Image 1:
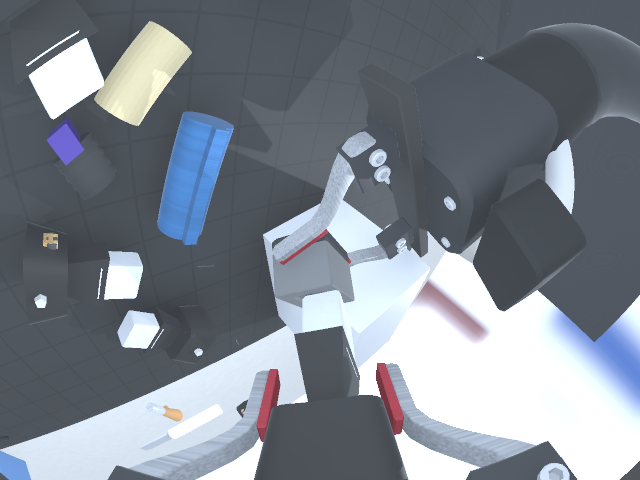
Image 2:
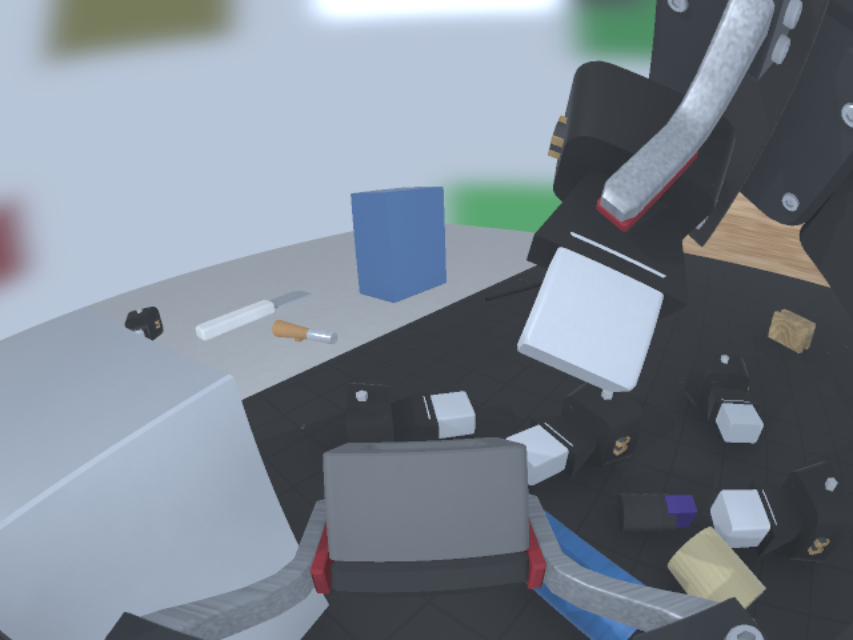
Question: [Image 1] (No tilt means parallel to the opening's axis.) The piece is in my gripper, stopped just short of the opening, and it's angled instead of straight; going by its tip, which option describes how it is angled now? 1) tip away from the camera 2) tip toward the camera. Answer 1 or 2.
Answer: 1
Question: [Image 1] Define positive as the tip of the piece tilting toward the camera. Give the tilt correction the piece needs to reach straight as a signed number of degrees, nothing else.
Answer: 27.9
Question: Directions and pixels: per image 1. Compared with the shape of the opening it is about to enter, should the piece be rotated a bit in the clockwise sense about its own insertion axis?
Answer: No
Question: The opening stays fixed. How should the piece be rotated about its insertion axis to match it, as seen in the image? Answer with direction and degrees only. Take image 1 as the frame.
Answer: counterclockwise 9.5 degrees
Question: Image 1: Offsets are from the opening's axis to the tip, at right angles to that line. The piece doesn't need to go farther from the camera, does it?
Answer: Yes, it does.
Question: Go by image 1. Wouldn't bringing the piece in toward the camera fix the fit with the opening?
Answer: No
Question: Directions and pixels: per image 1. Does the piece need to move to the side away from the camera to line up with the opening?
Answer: Yes
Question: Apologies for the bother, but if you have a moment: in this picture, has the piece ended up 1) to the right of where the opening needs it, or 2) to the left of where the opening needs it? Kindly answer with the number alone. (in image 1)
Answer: 1
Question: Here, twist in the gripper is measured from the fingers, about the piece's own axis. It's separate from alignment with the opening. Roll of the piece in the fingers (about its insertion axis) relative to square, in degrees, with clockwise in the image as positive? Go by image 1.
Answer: -11.8°
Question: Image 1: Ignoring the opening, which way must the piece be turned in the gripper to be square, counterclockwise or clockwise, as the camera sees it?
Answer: It must be turned clockwise in the gripper.
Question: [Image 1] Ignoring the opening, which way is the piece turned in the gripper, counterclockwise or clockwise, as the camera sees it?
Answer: It's turned counterclockwise in the gripper.
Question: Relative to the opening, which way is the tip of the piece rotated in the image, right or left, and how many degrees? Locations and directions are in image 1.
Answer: Right, 2.9 degrees
